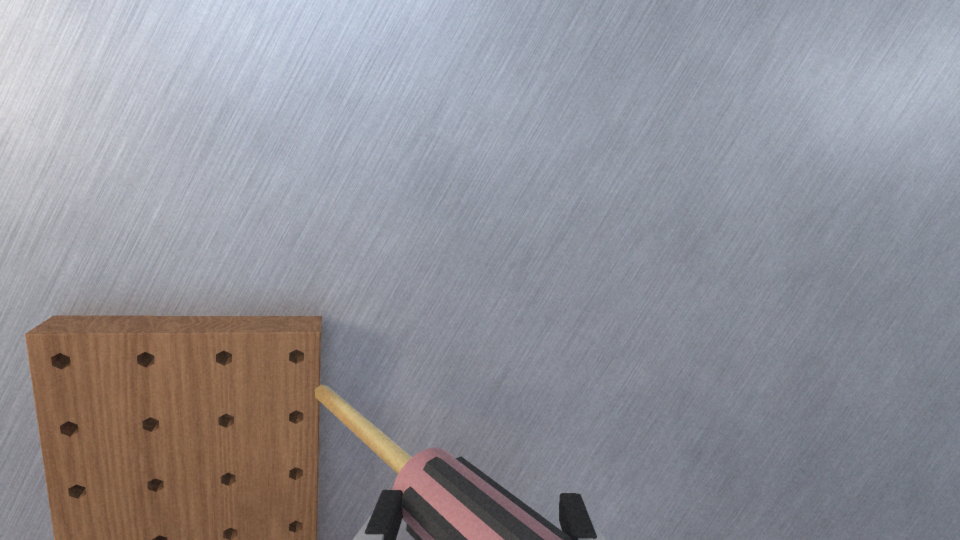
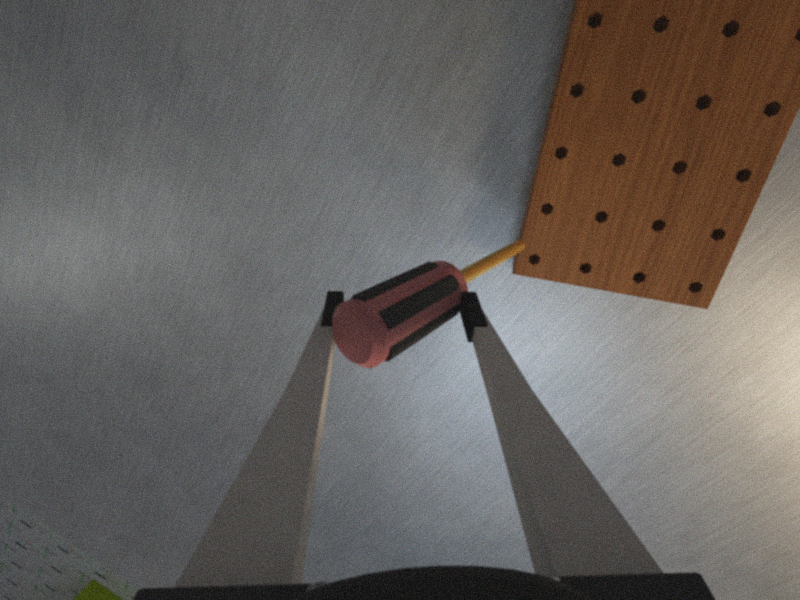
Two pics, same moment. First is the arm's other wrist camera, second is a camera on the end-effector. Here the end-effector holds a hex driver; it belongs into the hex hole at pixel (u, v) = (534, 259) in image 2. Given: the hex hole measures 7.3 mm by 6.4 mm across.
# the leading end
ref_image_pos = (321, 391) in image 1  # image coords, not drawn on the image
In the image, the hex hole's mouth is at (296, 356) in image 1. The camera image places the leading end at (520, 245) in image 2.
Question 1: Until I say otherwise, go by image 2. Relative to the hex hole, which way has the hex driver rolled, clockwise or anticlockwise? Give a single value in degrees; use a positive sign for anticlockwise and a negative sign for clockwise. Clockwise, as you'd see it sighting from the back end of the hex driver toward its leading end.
5
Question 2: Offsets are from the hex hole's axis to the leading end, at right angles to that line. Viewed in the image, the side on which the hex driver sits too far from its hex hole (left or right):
Left
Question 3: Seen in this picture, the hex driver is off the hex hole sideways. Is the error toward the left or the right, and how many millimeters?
Toward the left, 10.0 mm
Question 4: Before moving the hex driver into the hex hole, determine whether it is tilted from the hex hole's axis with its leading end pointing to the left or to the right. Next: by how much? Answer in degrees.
23° right
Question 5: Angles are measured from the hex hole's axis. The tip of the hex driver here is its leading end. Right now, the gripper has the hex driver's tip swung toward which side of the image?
Right
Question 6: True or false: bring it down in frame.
True
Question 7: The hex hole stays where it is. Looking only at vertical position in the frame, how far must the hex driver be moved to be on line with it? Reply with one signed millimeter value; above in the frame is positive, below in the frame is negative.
-11.7 mm
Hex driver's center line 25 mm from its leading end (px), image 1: (345, 413)
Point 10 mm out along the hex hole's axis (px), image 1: (294, 366)
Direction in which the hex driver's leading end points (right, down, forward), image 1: [-0.63, -0.19, 0.75]
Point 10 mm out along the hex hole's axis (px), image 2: (535, 264)
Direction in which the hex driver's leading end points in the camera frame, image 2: [0.61, -0.32, 0.73]
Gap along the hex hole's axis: 14.0 mm
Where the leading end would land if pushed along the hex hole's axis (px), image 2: (519, 239)
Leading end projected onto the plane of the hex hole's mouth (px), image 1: (321, 377)
